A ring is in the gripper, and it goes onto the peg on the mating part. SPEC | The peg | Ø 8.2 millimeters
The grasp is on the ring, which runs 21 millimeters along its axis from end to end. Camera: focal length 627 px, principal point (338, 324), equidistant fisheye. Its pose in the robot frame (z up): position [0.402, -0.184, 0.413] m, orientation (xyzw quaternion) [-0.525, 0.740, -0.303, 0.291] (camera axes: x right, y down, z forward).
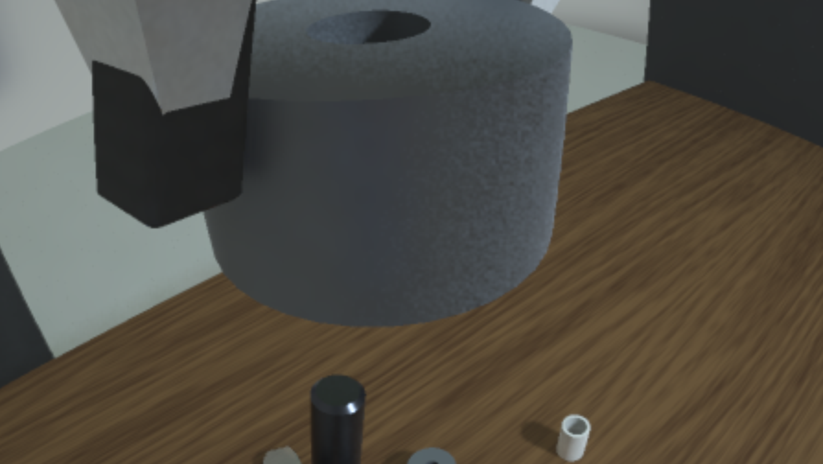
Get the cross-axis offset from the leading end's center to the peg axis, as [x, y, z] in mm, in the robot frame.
[3.8, 3.1, 0.5]
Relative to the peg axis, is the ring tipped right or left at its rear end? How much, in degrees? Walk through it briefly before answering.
Leading end at (380, 212)
20 mm back along its center line: (369, 39)
If it were straight, that would be at (391, 36)
The difference has a component of 22.4 px left
At about 10.46 px/mm, that's 22.4 / 10.46 = 2.1 mm
Its rear end leans asin(2.1 / 20) = 6° that way, so its leading end points right
Answer: 6 degrees left
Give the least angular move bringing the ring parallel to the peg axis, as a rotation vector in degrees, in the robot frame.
[7, 1, 0]
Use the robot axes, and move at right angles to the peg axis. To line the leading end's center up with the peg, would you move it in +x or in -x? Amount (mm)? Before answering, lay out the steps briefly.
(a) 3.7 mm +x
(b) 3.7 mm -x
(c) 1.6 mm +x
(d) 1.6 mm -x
Move right ≈ -4.2 mm, along [-0.33, -0.93, -0.13]
Move away from the camera ≈ 2.5 mm, along [0.94, -0.33, -0.02]
x: -4.2 × -0.33 + 2.5 × 0.94 = 3.7 mm
Answer: a
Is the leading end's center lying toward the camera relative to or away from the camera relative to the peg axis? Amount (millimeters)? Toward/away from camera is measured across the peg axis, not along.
2.5 mm toward
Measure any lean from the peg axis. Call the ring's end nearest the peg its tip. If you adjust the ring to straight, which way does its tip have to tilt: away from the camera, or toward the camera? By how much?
Toward the camera, 3 degrees
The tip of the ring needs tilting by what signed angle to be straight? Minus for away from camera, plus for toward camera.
+3°
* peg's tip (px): (338, 390)
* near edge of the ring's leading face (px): (381, 329)
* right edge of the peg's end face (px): (360, 391)
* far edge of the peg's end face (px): (339, 374)
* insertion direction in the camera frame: [-0.02, 0.77, 0.64]
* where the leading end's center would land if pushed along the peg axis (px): (366, 404)
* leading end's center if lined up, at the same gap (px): (343, 199)
